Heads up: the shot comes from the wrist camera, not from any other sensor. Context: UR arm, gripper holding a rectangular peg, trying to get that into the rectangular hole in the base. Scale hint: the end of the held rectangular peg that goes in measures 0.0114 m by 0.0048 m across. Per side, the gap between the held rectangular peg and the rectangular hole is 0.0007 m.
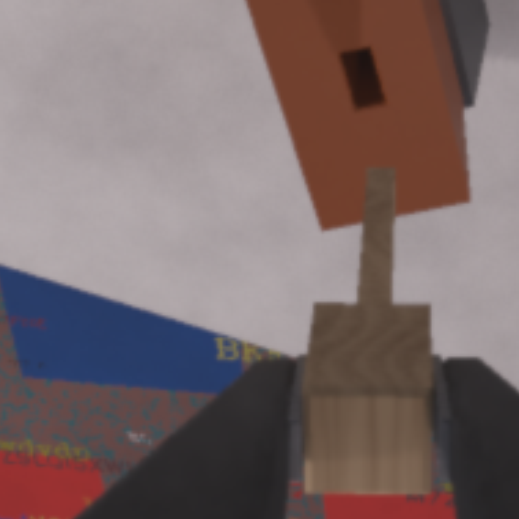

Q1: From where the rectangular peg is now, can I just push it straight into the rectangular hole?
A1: Not yet. Swing the rectangular peg's back end 10° to the far side, pivoting on its leading end. Turn it 14° counterclockwise, as seen from its back end. Shift the rectangular peg 3.7 mm left and 0.7 mm to the near side. Then slide it straight in.
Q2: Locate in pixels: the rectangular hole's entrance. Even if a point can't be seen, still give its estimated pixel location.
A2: (363, 79)
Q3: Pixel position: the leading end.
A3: (381, 198)
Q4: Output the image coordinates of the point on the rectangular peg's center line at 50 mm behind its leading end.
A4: (373, 339)
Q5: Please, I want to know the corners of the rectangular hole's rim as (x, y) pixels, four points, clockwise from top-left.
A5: (339, 54), (370, 47), (386, 103), (356, 110)
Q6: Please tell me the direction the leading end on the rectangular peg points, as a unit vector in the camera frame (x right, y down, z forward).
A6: [0.02, -0.43, 0.90]
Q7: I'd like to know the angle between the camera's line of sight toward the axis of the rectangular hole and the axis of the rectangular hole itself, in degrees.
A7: 29°
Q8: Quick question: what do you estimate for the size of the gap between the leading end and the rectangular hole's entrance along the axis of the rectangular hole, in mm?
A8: 40.5 mm
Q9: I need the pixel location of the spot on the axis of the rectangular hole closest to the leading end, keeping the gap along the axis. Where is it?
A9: (359, 194)
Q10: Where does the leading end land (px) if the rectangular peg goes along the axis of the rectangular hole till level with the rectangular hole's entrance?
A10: (382, 83)
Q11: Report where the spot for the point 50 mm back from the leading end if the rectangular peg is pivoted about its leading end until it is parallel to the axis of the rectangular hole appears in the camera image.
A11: (379, 391)
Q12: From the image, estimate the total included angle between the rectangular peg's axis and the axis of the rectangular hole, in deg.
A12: 10°
